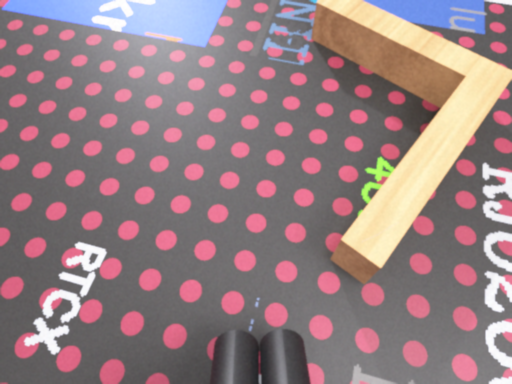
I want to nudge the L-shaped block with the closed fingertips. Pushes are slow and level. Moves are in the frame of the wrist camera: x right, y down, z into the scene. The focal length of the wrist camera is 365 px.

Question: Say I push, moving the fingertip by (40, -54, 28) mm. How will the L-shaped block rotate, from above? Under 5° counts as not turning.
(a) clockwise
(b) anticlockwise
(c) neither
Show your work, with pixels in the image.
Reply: The push goes from (259, 347) to (365, 173).
In the image, it goes mostly up.
The center of mass is at (409, 108).
The push's line passes through the center of mass.
Pushing up, through the center of mass, slides it with almost no turn.
Answer: c

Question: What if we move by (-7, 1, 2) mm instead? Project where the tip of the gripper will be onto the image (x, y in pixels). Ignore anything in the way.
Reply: (236, 347)

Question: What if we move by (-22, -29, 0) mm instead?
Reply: (187, 250)

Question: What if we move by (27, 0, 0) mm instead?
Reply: (347, 347)
